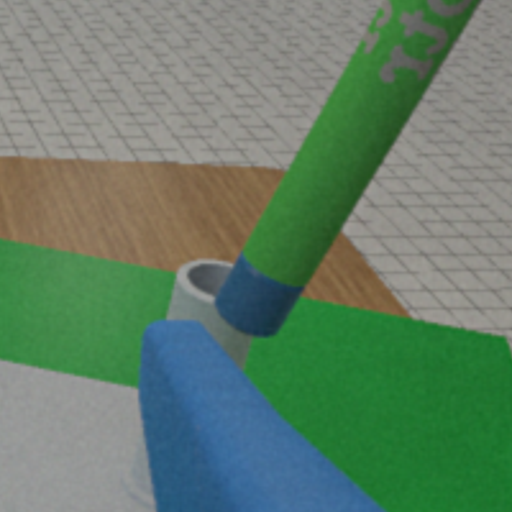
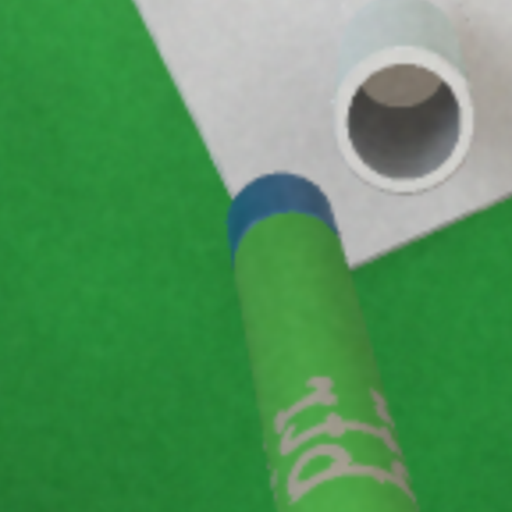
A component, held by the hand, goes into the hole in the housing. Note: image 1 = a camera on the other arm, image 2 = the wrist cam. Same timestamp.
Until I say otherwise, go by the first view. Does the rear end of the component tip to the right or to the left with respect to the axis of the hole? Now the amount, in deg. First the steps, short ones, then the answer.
Leading end at [243, 319]
50 mm back along its center line: [408, 40]
If it were straight, that would be at [326, 21]
The difference has a component of 85.2 px to the right
At about 7.46 px/mm, that's 85.2 / 7.46 = 11.4 mm
Its rear end leans asin(11.4 / 50) = 13° that way, so its leading end points to the left
Answer: Right, 13 degrees

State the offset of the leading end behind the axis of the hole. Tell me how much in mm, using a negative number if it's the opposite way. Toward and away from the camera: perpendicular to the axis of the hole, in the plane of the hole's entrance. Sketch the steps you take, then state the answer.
Leading end at [243, 319], hole at [221, 281]
Gap along the axis ≈ 2.7 mm
Pushed straight in, it lands at [239, 333]
Its miss has a component of 45.9 px toward the viewer
Scale that way ≈ 2.94 px/mm
Offset = 45.9 / 2.94 = 15.6 mm
Answer: -15.6
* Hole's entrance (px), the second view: [404, 122]
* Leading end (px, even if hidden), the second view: [279, 219]
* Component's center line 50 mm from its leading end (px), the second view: [335, 462]
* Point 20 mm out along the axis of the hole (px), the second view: [406, 160]
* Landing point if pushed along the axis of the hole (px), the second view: [280, 214]

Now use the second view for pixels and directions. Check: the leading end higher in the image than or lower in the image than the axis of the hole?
Lower

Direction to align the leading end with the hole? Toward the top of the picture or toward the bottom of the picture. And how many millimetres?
Up, 9.7 mm
